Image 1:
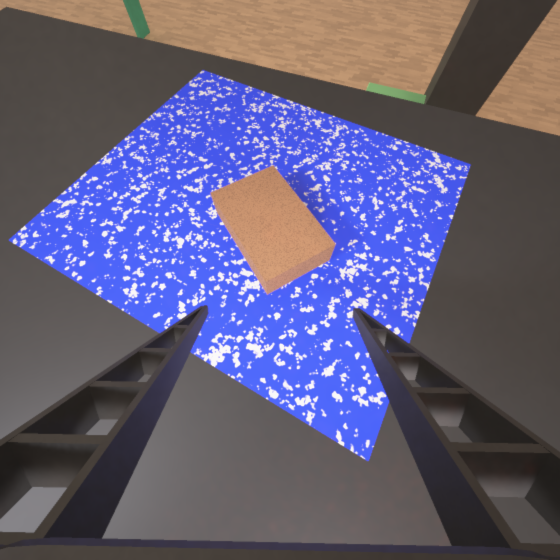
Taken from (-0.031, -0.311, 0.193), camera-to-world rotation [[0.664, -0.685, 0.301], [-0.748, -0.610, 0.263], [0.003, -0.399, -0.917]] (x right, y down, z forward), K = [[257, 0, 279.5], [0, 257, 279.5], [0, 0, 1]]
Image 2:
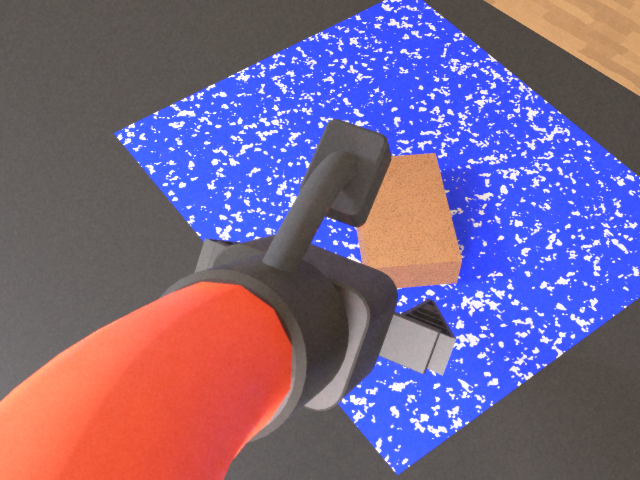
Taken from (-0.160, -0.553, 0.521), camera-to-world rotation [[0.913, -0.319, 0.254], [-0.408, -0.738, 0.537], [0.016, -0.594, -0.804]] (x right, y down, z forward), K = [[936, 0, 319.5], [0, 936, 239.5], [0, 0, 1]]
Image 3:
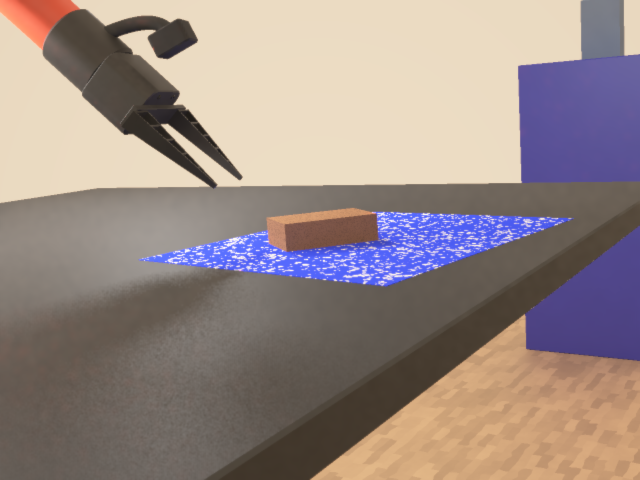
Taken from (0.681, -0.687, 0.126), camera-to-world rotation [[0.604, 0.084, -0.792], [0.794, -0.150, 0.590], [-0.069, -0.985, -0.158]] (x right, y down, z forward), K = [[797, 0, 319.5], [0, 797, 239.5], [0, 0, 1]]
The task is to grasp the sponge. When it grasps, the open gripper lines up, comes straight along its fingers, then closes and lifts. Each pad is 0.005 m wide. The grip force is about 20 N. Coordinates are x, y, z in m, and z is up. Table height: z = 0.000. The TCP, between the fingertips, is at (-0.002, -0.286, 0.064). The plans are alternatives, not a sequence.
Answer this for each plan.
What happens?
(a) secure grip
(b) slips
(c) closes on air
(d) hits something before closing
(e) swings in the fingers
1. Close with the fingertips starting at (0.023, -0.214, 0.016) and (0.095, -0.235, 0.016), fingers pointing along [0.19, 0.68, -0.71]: a
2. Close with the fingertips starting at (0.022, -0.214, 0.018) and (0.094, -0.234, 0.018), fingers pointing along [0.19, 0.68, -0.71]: a
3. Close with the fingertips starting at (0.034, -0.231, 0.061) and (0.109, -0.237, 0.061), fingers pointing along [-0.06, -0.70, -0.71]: c
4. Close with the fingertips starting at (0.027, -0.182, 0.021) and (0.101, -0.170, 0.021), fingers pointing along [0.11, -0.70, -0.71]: b
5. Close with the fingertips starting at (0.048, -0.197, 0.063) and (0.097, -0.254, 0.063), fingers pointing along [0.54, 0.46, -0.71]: c
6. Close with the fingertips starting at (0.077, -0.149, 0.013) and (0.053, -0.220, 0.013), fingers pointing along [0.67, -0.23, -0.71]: d
